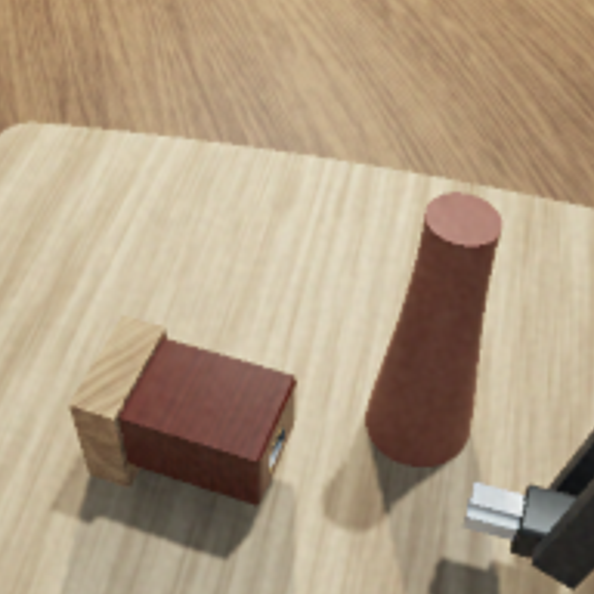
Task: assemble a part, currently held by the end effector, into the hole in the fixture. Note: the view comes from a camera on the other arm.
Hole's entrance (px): (277, 448)
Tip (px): (468, 504)
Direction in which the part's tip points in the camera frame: [-0.96, -0.26, 0.15]
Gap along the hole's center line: 59 mm
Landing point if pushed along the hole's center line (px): (274, 444)
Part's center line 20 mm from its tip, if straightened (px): (534, 525)

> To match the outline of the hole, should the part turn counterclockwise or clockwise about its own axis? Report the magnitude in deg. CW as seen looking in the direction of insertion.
Unclear from this view: probably between 14° clockwise and 22° counterclockwise. A closer look or another angle would help.

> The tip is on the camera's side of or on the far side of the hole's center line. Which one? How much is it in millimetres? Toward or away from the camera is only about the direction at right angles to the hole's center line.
Unclear from this view: somewhere between 13 mm to the camera's side and 8 mm to the far side. A closer look or another angle would help.
